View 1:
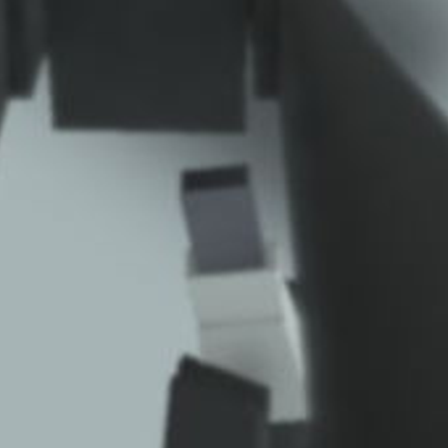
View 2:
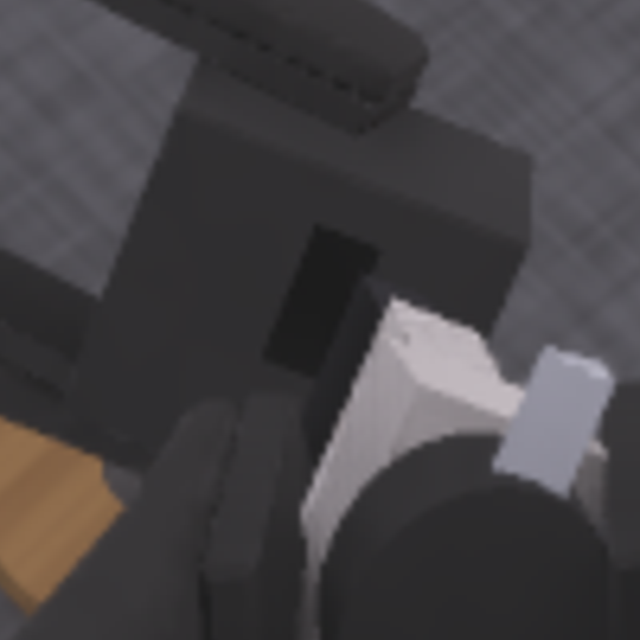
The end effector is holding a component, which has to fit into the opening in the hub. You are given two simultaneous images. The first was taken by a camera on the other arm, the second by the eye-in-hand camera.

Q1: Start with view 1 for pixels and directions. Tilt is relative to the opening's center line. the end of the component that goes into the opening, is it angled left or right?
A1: left
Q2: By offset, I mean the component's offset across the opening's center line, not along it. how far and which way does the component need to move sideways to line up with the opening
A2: 4.2 mm left
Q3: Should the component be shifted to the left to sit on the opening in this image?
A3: Yes
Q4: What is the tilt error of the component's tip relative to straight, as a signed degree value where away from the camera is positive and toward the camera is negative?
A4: -5°
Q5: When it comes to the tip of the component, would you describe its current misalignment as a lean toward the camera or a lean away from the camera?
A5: Toward
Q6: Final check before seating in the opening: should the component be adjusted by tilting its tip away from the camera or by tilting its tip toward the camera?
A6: It should be adjusted by tilting its tip 5° away from the camera.
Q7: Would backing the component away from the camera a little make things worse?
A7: Yes
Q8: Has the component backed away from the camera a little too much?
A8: Yes
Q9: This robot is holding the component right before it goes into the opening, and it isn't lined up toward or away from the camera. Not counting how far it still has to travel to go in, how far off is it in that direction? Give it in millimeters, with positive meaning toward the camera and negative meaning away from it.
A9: -2.1 mm
